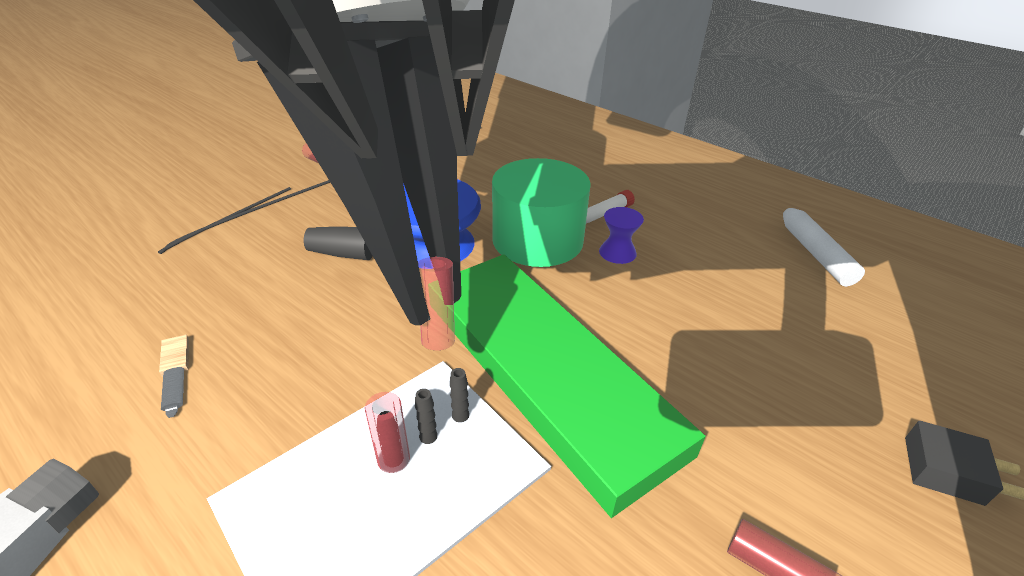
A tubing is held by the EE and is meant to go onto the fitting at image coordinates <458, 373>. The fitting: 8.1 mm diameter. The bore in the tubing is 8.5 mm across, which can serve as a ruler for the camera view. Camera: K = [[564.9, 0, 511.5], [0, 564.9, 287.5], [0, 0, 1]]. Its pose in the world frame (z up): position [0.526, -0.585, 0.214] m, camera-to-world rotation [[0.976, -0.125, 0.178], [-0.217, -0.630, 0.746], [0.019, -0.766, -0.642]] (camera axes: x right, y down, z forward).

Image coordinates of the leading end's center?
(438, 341)
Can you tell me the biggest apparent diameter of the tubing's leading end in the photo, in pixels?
33
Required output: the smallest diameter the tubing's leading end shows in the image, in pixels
18
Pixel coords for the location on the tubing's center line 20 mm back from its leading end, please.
(436, 299)
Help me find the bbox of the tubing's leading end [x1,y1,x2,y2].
[421, 333, 454, 350]
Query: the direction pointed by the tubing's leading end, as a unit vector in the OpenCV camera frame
[-0.02, 0.89, 0.45]
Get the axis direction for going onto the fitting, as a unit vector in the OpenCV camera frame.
[-0.02, 0.77, 0.64]
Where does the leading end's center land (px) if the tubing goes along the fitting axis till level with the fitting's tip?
(440, 363)
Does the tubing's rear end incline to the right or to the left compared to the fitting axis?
Right
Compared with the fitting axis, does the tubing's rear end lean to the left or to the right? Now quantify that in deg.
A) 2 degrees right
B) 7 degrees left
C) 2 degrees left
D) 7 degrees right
A
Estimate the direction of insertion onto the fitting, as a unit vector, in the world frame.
[0.00, 0.00, -1.00]
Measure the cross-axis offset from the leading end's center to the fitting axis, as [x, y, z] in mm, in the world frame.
[6.7, -7.3, 0.0]
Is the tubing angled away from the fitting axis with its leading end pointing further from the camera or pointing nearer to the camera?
Nearer
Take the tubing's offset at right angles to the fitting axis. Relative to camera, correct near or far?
Near
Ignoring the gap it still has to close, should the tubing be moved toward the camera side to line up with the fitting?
Yes
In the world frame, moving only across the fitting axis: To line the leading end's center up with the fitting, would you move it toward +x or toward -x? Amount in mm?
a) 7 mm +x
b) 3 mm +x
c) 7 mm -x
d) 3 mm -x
a
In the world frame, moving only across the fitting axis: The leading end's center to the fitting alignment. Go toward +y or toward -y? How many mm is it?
7 mm -y
